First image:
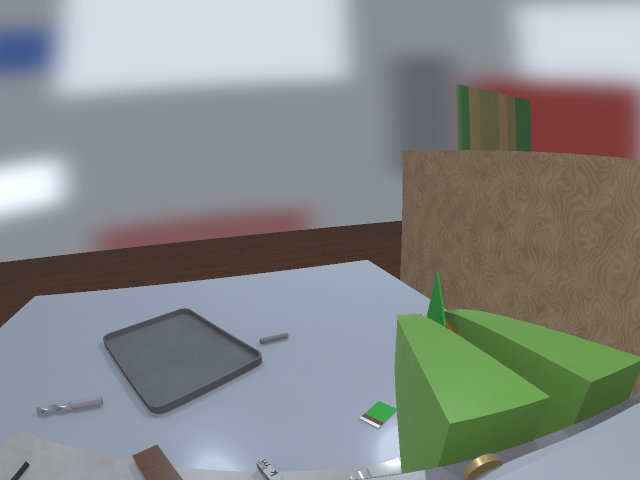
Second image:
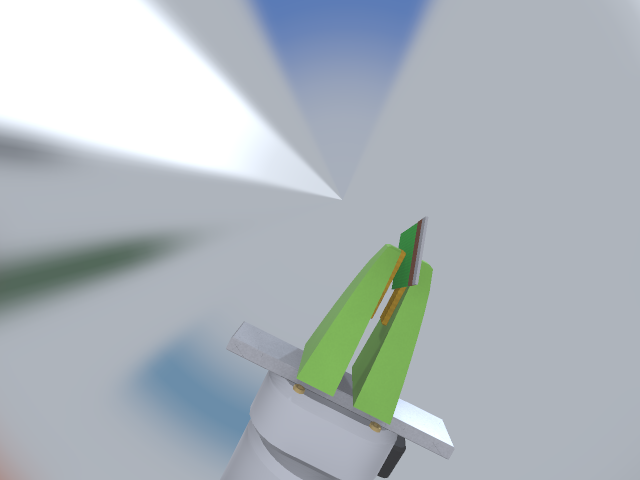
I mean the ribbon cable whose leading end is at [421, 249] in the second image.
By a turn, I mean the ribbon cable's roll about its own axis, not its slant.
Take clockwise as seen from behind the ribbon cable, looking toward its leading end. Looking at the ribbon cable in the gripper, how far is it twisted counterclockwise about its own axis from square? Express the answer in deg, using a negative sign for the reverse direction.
-15
